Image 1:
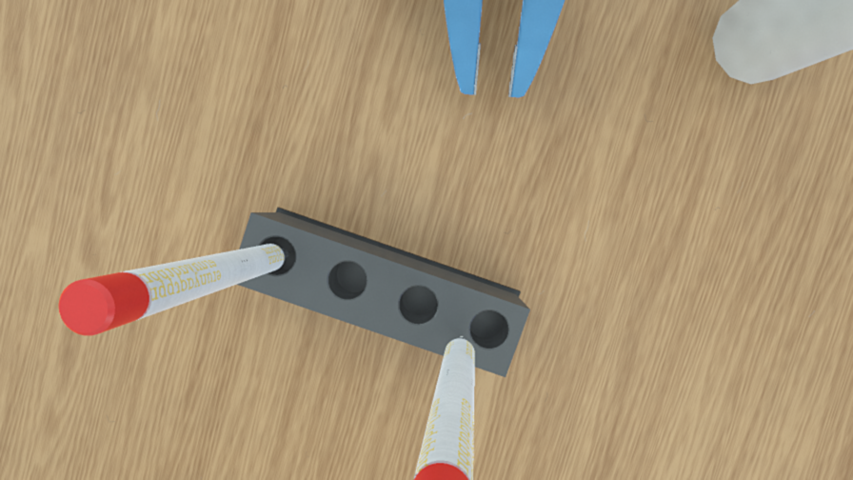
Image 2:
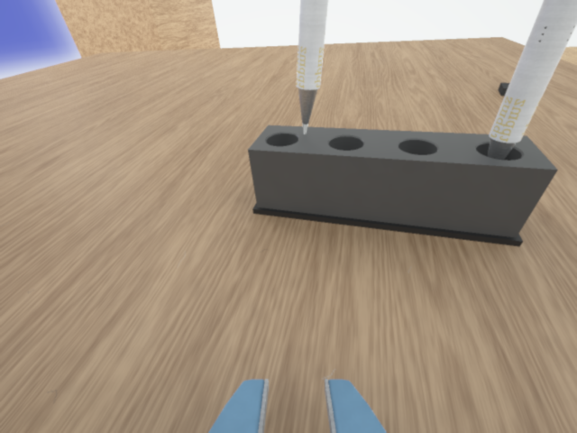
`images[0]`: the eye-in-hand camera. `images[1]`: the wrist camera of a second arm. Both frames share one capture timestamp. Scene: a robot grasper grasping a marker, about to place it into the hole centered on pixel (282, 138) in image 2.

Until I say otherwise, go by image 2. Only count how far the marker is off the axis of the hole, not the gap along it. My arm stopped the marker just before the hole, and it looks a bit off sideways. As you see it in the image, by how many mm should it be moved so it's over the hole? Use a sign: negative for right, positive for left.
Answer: +14 mm
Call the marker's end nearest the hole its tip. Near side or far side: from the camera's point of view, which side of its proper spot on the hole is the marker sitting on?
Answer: Far side
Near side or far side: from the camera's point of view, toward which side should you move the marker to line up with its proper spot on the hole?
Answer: Near side
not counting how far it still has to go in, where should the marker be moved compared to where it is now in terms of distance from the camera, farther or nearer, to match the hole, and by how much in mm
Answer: nearer, 5 mm
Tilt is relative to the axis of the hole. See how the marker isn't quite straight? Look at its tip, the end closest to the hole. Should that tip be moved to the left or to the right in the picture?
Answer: Right
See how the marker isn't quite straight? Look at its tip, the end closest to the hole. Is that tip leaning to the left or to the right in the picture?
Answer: Left
